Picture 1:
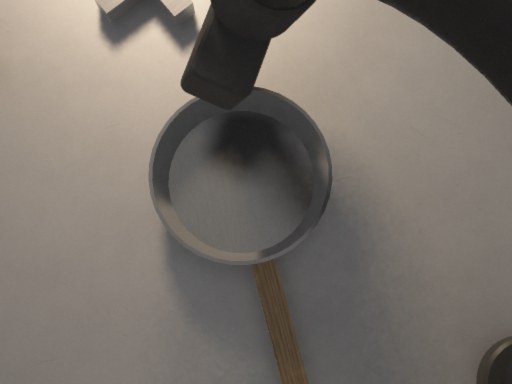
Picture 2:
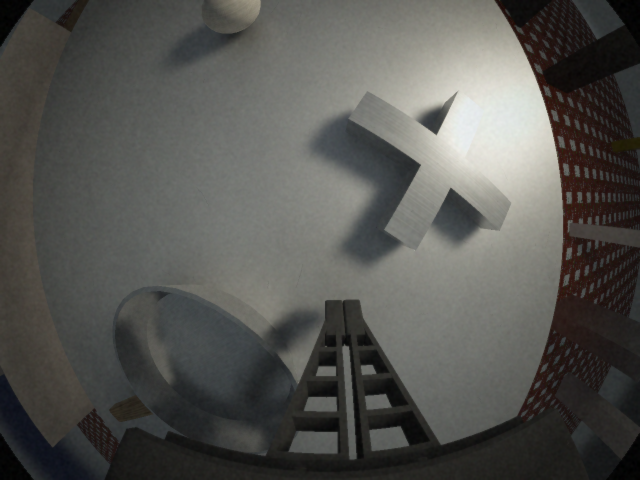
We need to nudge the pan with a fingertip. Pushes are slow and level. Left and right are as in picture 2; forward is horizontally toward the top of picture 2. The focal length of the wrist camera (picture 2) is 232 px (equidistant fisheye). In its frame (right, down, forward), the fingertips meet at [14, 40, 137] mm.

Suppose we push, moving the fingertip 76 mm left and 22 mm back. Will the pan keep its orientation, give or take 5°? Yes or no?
No

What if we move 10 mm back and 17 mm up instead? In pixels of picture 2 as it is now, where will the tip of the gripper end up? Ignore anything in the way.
[343, 333]
